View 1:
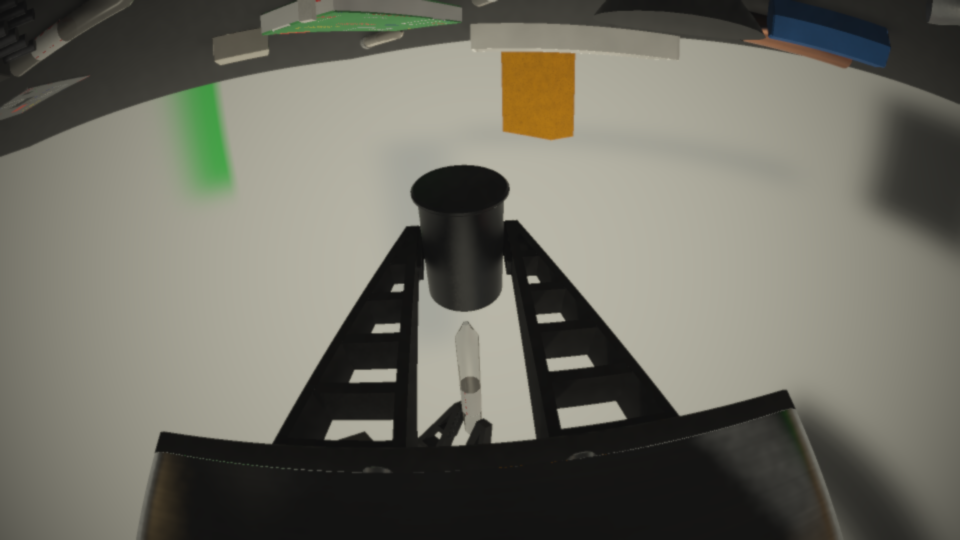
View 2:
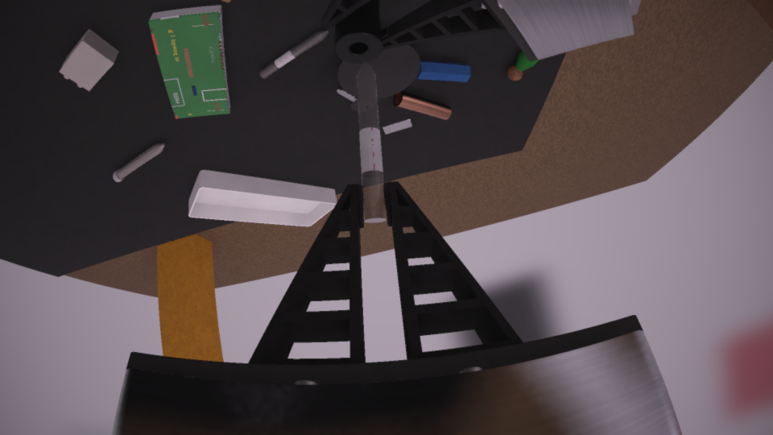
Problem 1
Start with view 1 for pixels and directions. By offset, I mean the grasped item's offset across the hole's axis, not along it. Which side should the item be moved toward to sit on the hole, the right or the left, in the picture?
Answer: right
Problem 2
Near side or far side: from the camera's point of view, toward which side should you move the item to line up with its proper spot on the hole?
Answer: Far side
